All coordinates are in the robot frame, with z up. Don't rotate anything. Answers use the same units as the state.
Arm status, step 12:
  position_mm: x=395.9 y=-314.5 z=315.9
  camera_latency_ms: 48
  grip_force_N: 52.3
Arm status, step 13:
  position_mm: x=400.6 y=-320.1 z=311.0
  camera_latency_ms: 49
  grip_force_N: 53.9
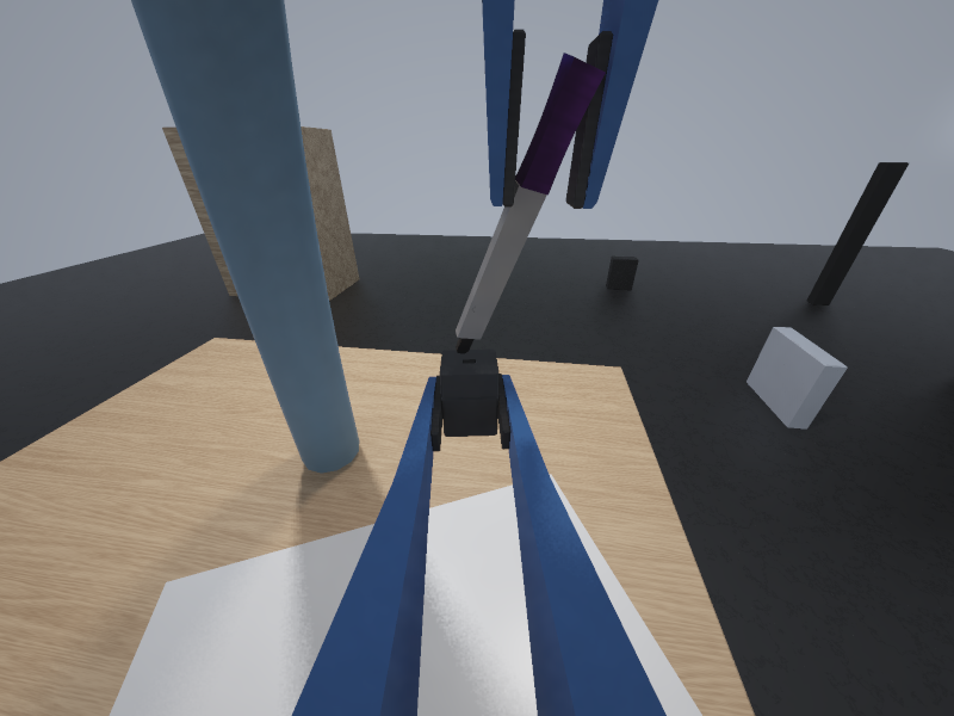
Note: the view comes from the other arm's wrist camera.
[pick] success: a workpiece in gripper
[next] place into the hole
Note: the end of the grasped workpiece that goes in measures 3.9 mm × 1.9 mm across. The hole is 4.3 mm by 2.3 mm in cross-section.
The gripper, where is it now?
x=400.6 y=-320.1 z=311.0

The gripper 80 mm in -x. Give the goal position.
x=320.6 y=-320.1 z=311.0

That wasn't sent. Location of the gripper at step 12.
x=395.9 y=-314.5 z=315.9
